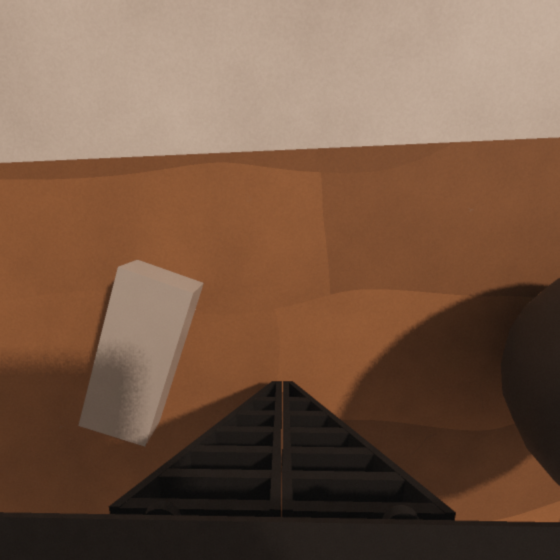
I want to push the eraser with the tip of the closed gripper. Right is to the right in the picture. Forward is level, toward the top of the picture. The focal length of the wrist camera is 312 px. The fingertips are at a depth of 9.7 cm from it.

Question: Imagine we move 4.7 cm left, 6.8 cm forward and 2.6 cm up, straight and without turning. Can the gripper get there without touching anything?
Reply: Yes.

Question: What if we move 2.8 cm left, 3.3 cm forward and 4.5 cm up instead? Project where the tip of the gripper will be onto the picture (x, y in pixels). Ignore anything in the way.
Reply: (95, 385)
